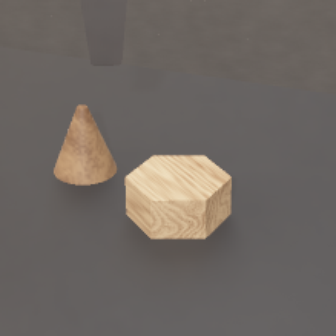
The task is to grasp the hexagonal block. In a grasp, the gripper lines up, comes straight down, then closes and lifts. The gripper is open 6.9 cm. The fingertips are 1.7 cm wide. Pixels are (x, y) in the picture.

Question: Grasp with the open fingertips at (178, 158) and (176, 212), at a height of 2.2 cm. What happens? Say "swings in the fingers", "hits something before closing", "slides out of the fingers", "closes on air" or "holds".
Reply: holds
